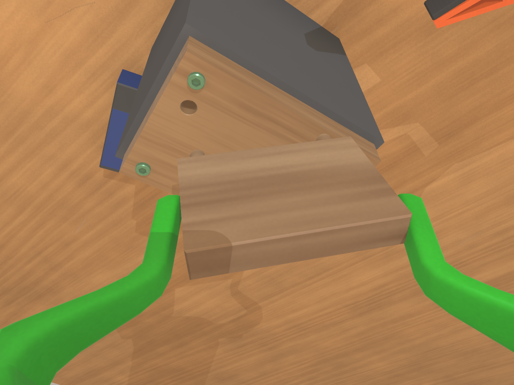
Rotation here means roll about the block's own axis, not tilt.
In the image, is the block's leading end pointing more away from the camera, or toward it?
Away

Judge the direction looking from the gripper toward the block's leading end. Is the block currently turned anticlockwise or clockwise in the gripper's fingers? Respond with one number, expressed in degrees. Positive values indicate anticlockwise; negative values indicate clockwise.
1

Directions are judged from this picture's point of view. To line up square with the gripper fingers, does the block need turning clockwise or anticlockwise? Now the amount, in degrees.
1° clockwise

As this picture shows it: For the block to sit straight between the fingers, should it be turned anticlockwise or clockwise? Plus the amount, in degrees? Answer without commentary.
1° clockwise
